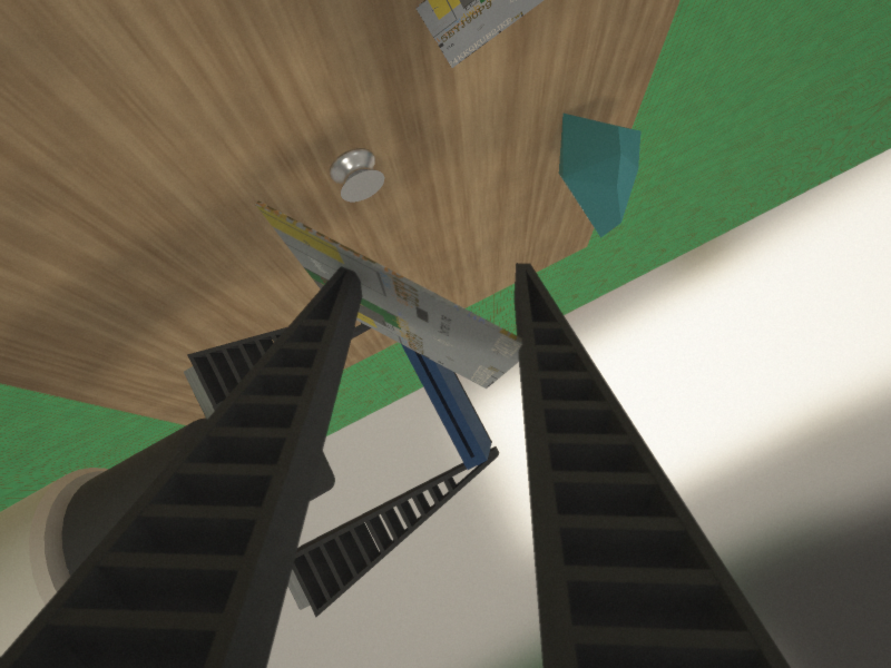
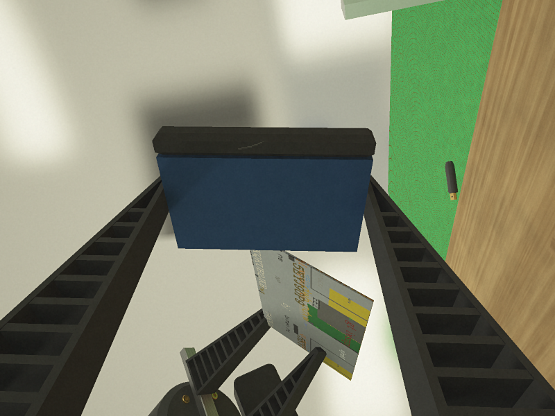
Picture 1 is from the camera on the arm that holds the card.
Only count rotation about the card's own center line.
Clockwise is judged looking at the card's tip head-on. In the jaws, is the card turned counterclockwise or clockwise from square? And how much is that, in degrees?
counterclockwise, 27 degrees
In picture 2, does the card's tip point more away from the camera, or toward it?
toward
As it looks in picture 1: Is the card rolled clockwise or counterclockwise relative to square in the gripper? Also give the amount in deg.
clockwise, 27 degrees
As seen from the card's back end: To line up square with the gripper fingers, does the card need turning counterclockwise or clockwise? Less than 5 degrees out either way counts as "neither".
counterclockwise
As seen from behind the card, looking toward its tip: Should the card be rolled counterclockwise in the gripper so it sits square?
yes
